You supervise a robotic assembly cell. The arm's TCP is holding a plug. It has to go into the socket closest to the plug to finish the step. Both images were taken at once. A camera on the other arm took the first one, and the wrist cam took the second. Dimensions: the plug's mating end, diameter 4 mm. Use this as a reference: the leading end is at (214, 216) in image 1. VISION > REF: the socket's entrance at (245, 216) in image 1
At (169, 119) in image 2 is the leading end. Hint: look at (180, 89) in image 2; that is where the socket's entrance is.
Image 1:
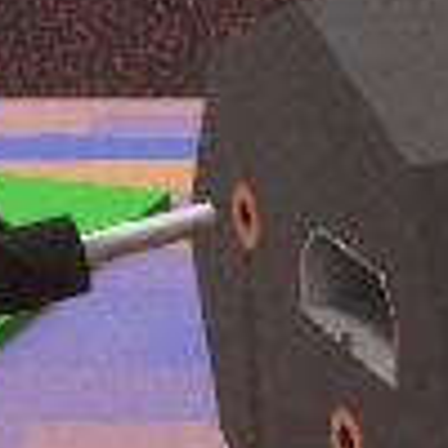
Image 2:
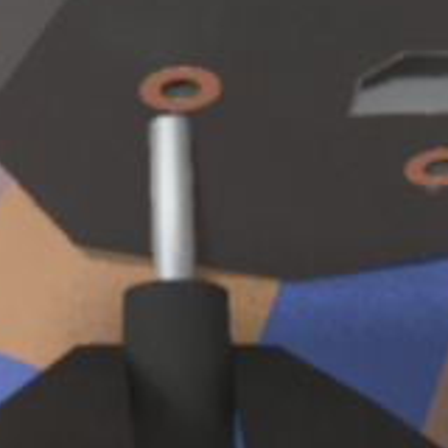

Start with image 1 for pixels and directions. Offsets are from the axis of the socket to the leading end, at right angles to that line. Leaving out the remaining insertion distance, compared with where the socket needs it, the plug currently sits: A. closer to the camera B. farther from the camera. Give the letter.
B

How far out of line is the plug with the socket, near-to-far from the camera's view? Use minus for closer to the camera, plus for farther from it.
+1.2 mm

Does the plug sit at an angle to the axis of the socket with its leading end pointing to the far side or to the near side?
near side

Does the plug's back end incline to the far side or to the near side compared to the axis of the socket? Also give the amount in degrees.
far side, 4°

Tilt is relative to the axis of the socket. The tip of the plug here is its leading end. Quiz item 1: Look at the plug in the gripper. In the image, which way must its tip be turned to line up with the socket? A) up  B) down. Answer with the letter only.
B

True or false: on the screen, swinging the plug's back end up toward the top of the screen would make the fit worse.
False

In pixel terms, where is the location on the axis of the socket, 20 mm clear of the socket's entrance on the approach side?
(92, 239)

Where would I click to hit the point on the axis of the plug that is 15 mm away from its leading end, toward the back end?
(101, 247)

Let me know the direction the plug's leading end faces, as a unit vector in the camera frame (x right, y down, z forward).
[0.93, -0.26, 0.25]

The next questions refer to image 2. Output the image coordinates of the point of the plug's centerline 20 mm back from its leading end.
(176, 315)

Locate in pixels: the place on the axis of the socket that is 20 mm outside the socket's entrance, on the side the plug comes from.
(195, 269)

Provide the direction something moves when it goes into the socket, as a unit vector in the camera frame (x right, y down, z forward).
[-0.03, -0.79, 0.61]

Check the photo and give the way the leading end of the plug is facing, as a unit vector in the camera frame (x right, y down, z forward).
[0.00, -0.87, 0.50]

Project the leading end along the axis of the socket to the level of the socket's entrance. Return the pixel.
(167, 88)

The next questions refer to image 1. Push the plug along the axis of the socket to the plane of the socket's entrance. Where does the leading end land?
(241, 212)

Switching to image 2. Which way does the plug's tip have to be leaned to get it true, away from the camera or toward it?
Away
